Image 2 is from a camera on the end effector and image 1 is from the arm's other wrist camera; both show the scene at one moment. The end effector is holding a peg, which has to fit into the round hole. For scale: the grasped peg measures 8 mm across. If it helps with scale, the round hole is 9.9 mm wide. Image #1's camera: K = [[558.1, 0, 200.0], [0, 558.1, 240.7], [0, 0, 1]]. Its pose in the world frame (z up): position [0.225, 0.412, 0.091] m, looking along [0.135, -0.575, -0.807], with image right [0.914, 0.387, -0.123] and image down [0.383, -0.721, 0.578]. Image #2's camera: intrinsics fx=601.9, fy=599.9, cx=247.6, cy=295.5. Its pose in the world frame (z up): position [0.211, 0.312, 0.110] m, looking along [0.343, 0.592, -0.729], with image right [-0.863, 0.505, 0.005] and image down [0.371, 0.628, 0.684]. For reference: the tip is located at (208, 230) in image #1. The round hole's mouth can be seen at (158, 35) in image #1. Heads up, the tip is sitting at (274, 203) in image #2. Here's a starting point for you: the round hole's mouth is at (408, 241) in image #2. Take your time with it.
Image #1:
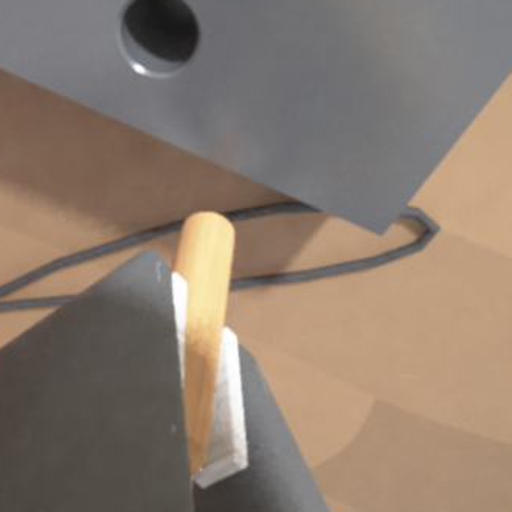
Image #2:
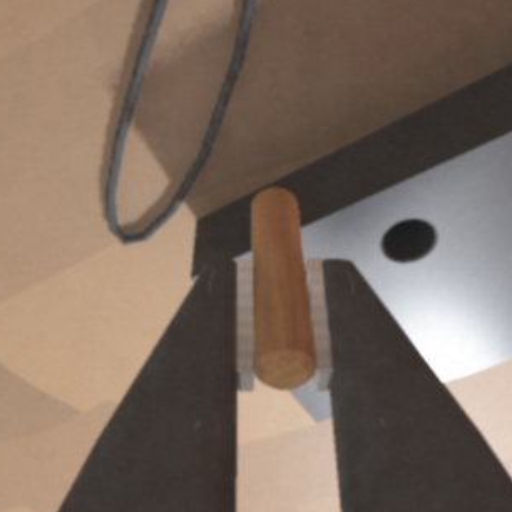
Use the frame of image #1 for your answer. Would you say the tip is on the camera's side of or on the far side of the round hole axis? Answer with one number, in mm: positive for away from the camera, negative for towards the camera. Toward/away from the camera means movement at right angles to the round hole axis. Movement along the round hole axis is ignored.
23.8
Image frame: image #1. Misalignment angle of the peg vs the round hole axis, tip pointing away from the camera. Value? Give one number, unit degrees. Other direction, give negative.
0.0
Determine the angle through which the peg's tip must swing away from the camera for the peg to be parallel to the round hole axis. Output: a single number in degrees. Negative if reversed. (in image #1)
0.0
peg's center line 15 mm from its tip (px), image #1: (195, 296)
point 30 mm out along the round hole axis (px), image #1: (91, 137)
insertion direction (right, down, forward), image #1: [0.12, -0.58, 0.81]
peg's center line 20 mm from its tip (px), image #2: (279, 279)
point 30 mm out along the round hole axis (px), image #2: (448, 361)
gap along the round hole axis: 2.9 mm
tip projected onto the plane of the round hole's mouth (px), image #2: (273, 194)
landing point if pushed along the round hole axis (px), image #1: (210, 220)
